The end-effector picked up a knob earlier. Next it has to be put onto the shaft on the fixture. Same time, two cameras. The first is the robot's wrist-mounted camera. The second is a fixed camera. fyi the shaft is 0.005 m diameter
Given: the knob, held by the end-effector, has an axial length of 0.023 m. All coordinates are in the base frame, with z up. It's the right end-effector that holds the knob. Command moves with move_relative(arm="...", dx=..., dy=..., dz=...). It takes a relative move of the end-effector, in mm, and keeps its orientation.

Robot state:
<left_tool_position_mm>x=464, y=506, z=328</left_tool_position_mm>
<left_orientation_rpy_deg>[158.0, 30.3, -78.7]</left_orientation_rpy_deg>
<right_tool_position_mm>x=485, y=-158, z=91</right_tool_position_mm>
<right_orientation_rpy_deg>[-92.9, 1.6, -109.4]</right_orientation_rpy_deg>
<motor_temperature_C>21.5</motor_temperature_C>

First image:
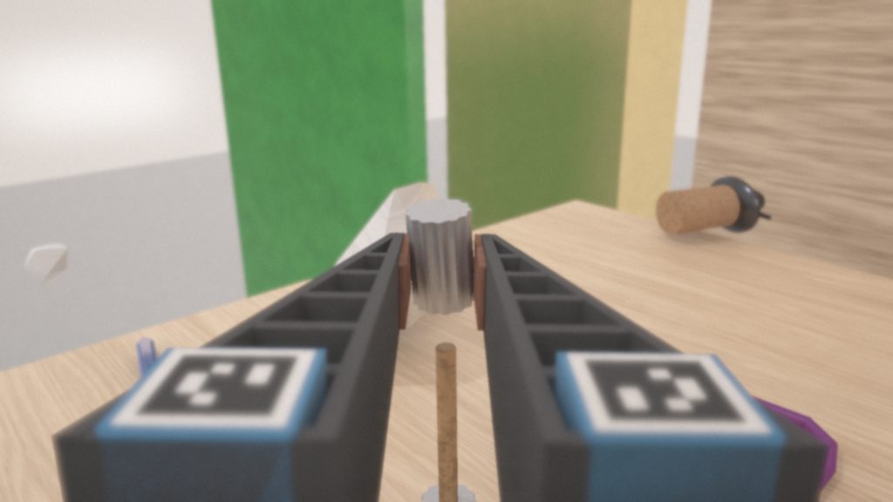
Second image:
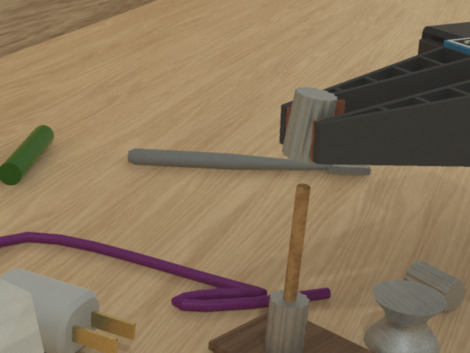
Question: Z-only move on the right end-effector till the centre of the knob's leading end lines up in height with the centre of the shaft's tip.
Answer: move_relative(arm="right", dx=0, dy=0, dz=-11)
